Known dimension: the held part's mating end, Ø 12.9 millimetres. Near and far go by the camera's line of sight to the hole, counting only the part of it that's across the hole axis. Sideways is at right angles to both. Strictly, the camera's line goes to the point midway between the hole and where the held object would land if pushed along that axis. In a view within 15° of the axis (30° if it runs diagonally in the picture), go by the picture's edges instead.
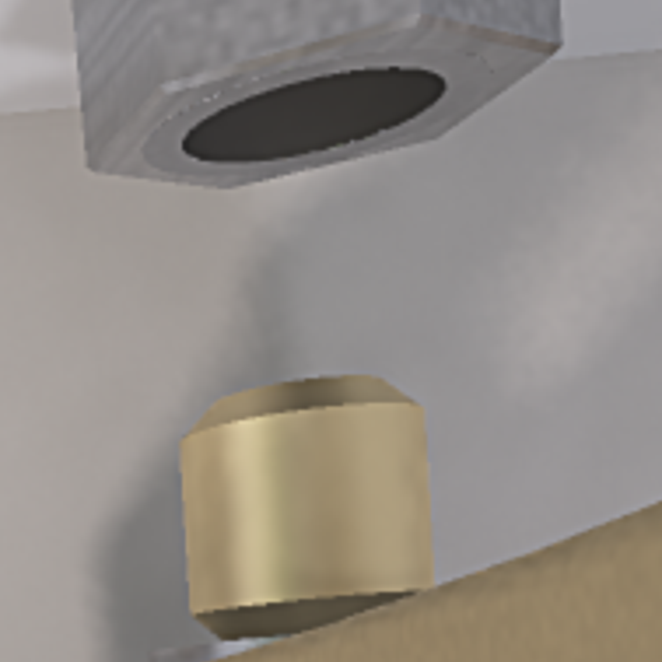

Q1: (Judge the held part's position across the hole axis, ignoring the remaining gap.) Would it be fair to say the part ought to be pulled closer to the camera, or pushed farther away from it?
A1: pulled
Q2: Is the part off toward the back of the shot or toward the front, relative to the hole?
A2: Toward the back
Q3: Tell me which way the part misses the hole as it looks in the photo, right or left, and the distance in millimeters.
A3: Left, 1.9 millimeters
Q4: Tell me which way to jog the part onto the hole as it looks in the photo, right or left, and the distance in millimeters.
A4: Right, 1.9 millimeters
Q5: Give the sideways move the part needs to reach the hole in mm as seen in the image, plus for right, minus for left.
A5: +1.9 mm
